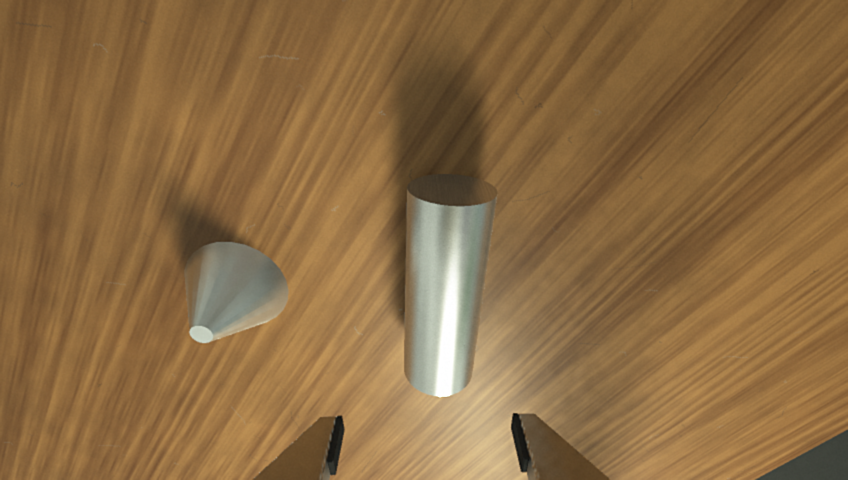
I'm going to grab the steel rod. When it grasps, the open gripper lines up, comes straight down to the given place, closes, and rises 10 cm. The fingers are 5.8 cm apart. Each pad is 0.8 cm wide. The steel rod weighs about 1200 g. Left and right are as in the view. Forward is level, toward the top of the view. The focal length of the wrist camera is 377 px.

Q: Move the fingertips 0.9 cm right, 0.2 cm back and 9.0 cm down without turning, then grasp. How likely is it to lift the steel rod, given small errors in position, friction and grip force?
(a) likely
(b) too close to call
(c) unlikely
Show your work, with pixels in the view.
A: Open fingertips: (390, 279) and (494, 278)
Their height above the table: 1.2 cm
Way in: clear.
The fingers overlap it by 3.0 cm from their tips.
Width at the pads: 4.2 cm
Once gripped, the pads press on it head-on.
Weight: about 1200 g
Center of mass: (444, 290), 0.1 cm horizontally from the middle of where it's gripped
The pads can hold that.
Answer: a
